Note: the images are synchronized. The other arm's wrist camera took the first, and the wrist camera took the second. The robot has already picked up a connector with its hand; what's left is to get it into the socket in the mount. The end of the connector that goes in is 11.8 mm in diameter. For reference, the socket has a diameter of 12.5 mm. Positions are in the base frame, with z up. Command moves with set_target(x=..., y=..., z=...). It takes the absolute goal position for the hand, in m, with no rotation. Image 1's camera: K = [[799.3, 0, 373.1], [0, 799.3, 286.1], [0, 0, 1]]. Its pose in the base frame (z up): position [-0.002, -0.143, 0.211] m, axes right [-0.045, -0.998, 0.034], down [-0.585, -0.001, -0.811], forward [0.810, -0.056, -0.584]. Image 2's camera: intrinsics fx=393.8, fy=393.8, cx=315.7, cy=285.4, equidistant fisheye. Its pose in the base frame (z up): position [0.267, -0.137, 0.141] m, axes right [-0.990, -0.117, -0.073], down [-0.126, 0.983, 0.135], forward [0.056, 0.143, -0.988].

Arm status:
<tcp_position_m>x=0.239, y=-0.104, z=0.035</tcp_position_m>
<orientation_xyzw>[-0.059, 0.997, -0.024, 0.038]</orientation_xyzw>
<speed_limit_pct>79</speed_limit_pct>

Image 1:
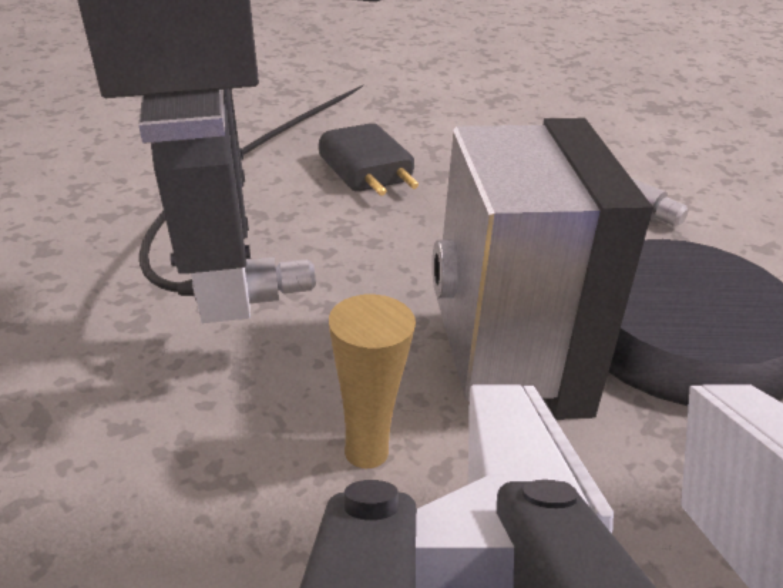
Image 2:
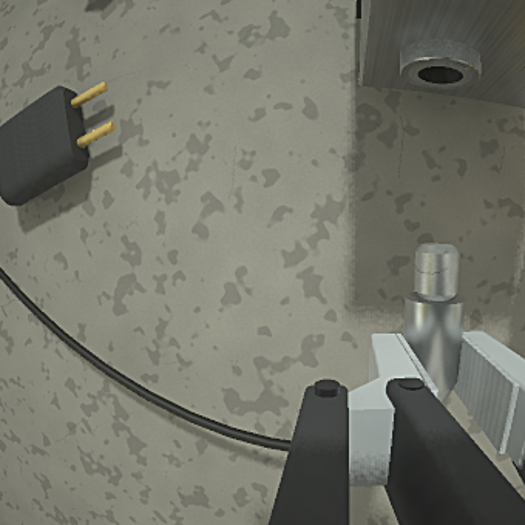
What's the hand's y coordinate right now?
-0.104
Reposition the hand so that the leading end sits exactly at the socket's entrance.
set_target(x=0.243, y=-0.150, z=0.035)
